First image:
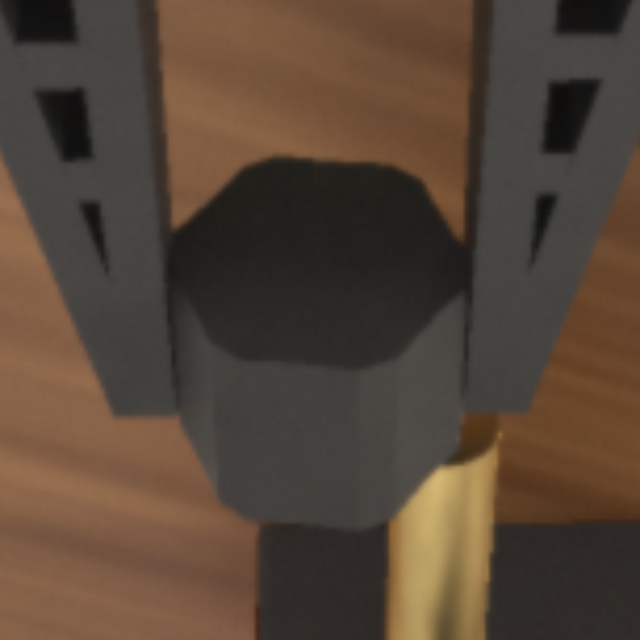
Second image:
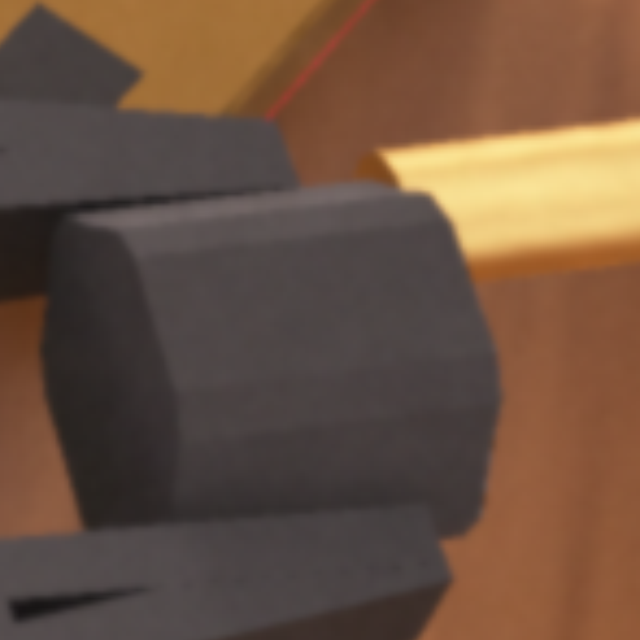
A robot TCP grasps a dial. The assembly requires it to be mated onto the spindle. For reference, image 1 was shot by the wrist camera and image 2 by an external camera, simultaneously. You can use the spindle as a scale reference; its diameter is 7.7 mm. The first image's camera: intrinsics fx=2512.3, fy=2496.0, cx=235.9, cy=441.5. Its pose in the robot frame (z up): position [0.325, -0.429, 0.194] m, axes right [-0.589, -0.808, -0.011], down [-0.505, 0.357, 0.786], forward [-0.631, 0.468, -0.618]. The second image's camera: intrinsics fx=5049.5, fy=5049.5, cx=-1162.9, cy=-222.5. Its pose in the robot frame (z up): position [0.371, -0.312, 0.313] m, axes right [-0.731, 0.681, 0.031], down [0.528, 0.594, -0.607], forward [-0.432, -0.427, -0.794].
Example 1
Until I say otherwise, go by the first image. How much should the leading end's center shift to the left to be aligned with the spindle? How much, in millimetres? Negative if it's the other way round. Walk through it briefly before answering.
Leading end at (320, 425), spindle at (445, 424)
Gap along the axis ≈ 1.2 mm
Pushed straight on, it lands at (320, 435)
Its miss has a component of 124.4 px to the left
Scale that way ≈ 14.2 px/mm
Offset = 124.4 / 14.2 = 8.8 mm
Answer: -8.8
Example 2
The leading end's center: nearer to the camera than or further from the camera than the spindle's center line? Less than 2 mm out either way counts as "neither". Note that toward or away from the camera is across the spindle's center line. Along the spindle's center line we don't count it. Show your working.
The first image: leading end at (320, 425), spindle at (445, 424)
The second image: leading end at (421, 355), spindle at (381, 222)
Let g be the gap along the axis, d the offset away from the first image's camera, and s the offset to the right in the first image
s ≈ -8.8 mm
In the first image it looks -0.4 mm out along the axis: 0.62 g + 0.78 d + 0.03 s = -0.4
In the second image it looks -0.9 mm out along the axis: 0.92 g + 0.35 d + 0.18 s = -0.9
Solving: g = 1.2 mm, d = -1.1 mm
Answer: neither
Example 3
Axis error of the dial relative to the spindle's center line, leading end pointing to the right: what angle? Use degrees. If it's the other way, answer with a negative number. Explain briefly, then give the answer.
Leading end at (320, 425)
10 mm back along its center line: (319, 332)
If it were straight, that would be at (318, 332)
The difference has a component of 0.5 px to the right
At about 14.93 px/mm, that's 0.5 / 14.93 = 0.0 mm
Its tail end leans asin(0.0 / 10) = 0° that way
Answer: 0
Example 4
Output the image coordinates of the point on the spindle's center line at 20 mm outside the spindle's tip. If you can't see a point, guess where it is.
(453, 231)
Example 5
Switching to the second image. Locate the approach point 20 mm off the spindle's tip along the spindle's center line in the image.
(28, 265)
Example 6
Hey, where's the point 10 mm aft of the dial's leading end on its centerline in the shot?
(241, 377)
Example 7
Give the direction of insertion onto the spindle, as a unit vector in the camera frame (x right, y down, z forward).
[0.99, -0.11, 0.12]
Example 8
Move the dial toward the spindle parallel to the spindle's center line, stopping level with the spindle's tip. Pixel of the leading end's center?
(442, 352)
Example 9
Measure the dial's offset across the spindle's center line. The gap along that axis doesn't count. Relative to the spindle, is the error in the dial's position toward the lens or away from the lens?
Toward the lens
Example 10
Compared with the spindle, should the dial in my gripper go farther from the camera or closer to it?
It should go farther from the camera.
